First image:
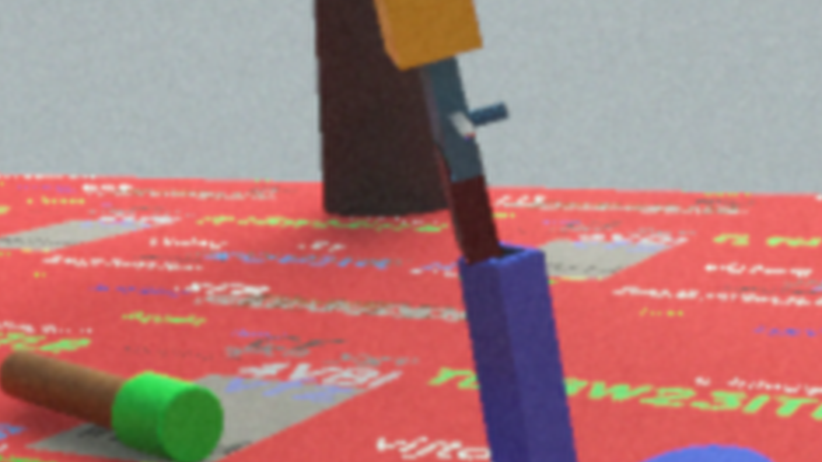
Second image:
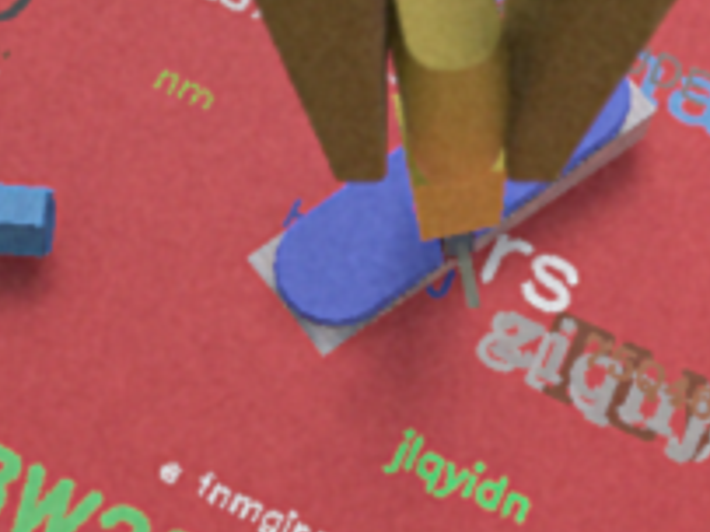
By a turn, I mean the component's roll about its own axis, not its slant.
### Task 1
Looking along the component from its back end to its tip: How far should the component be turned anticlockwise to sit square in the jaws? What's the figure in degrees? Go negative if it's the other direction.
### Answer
-12

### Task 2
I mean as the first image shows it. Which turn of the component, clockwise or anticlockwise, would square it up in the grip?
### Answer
Clockwise

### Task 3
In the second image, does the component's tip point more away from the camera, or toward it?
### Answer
Away
